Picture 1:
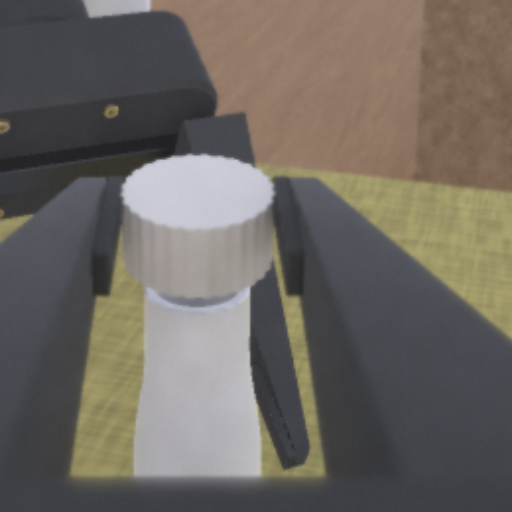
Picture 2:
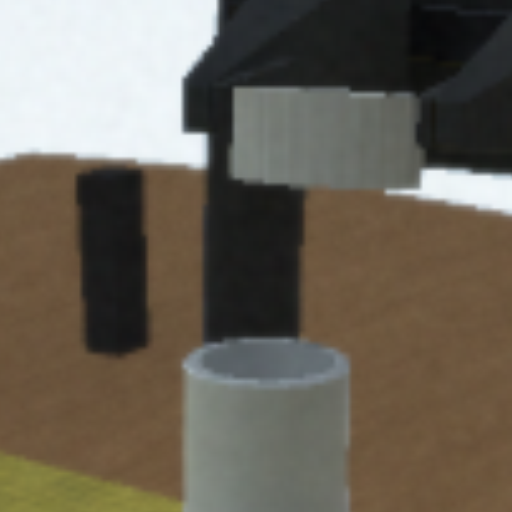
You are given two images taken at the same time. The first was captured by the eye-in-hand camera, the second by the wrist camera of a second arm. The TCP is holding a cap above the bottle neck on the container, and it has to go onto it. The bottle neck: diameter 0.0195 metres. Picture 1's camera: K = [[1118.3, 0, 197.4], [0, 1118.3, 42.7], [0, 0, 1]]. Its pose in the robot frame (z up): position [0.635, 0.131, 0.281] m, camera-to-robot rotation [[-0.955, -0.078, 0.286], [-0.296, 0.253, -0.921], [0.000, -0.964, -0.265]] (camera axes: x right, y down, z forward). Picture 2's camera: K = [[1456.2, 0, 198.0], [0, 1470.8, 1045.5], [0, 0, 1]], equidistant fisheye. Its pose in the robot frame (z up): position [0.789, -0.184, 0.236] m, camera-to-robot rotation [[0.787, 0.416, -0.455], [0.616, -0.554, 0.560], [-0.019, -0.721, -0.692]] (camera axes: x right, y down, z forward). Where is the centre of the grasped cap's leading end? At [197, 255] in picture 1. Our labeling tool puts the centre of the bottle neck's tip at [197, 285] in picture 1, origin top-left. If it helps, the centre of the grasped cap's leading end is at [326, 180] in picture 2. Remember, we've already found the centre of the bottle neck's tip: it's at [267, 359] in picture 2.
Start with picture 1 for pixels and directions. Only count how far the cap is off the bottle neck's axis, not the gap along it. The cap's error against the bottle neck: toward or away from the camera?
Toward

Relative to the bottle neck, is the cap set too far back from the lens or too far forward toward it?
Too far forward toward the lens, 23.8 mm.

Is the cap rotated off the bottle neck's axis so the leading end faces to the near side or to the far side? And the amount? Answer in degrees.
far side, 6°

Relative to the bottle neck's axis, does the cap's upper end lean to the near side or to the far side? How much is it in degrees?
near side, 6°
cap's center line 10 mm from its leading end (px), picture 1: [197, 200]
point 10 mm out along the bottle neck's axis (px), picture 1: [197, 235]
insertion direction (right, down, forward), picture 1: [0.00, 0.96, 0.27]
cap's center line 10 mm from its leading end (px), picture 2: [329, 104]
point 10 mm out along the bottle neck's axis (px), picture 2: [267, 278]
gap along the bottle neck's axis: 17.8 mm
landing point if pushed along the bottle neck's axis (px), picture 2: [324, 311]
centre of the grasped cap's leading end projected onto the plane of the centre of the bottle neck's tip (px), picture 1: [197, 354]
